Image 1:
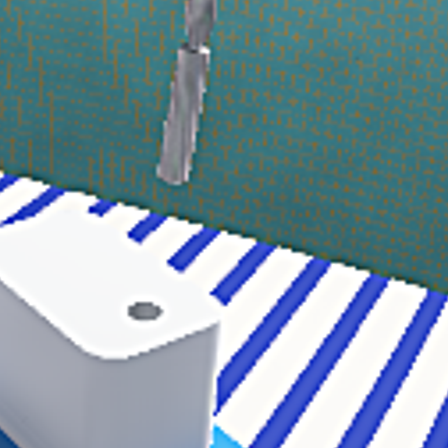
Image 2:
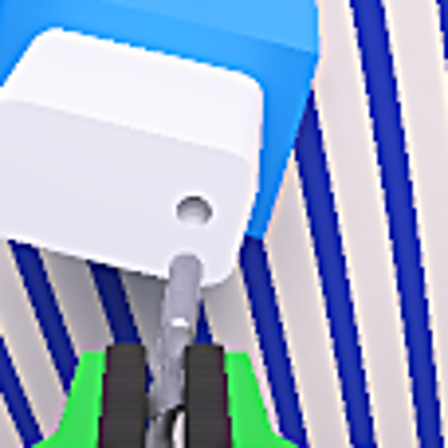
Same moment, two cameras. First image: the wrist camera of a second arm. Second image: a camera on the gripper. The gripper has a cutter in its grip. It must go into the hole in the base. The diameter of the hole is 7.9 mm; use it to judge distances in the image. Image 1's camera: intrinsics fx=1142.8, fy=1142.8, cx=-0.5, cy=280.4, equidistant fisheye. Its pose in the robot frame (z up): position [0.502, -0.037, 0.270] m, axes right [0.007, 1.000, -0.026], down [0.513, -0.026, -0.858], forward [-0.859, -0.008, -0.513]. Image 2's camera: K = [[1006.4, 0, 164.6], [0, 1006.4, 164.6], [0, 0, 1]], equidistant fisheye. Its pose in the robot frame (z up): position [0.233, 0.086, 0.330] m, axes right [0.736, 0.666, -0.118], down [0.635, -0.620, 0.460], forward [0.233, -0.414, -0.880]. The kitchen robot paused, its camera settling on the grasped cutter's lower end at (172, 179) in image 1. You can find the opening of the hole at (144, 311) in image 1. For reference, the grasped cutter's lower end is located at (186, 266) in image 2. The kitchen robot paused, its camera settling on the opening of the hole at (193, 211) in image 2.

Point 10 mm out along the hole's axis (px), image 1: (146, 271)
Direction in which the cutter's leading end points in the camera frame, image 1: [-0.11, 0.89, 0.45]
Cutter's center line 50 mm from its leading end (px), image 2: (167, 408)
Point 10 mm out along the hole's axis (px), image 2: (189, 235)
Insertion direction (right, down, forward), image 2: [0.12, -0.46, 0.88]
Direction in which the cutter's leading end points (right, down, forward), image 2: [0.08, -0.33, 0.94]
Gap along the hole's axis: 30.1 mm
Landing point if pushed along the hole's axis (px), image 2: (200, 190)
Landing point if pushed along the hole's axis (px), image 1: (165, 304)
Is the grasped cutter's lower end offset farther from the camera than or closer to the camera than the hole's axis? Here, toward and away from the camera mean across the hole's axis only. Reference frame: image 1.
Farther
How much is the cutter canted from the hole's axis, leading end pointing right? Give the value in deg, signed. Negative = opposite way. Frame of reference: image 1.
-7
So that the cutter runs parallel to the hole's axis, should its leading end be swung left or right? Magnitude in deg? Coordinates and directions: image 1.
Right, 7°
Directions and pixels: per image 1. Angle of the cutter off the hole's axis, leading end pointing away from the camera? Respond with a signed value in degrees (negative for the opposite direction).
-5
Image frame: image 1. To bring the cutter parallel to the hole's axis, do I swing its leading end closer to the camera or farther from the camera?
Farther
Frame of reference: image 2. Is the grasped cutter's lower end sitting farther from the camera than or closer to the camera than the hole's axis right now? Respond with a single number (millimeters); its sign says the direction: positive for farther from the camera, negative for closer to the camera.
-5.6
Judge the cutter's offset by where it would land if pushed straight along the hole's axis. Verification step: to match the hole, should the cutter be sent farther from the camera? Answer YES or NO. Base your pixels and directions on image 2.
YES
